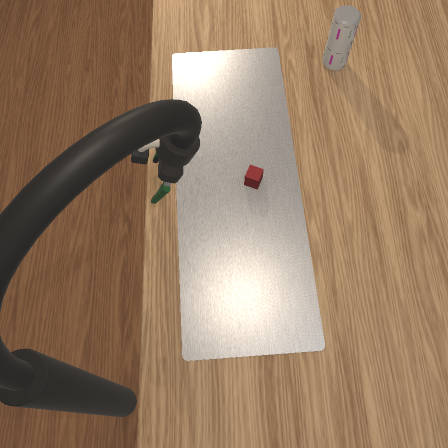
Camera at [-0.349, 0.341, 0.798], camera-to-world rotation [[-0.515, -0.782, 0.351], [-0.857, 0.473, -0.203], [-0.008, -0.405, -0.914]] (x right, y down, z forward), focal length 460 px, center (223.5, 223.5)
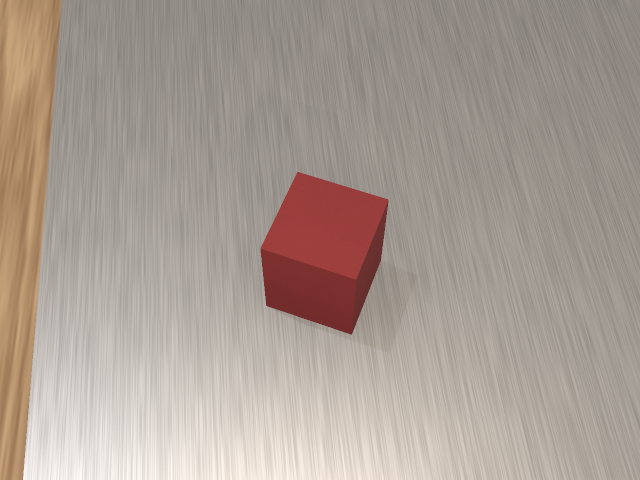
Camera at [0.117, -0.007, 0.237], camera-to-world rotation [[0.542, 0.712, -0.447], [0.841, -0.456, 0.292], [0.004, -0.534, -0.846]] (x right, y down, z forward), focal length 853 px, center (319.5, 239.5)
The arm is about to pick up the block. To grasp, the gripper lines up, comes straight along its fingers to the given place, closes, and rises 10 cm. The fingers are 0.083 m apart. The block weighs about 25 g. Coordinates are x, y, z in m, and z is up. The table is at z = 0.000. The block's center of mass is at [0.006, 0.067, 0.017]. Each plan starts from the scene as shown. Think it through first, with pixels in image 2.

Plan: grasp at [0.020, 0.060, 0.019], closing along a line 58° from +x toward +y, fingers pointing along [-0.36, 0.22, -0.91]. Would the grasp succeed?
Open fingertips: [188, 299] and [475, 294]
Their height above the table: 0.019 m
Way in: clear.
The fingers overlap it by 0.015 m from their tips.
They meet a corner or a slope.
That's too steep for friction to hold.
Answer: No

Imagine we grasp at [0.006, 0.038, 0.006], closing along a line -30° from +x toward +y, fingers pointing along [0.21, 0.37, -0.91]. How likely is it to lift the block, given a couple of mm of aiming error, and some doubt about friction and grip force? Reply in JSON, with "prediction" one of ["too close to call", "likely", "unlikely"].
Open fingertips: [241, 204] and [243, 451]
Their height above the table: 0.006 m
Way in: clear.
Between the pads: nothing. They close 0.003 m to the side of it.
Answer: {"prediction": "unlikely"}

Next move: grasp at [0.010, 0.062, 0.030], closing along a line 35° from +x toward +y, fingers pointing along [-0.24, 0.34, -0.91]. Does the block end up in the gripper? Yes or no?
Open fingertips: [187, 202] and [458, 295]
Their height above the table: 0.030 m
Way in: clear.
The fingers overlap it by 0.007 m from their tips.
Width at the pads: 0.028 m
Once gripped, the pads press on it head-on.
Weight: about 25 g
Center of mass: [325, 254]
The pads can hold that.
Answer: Yes
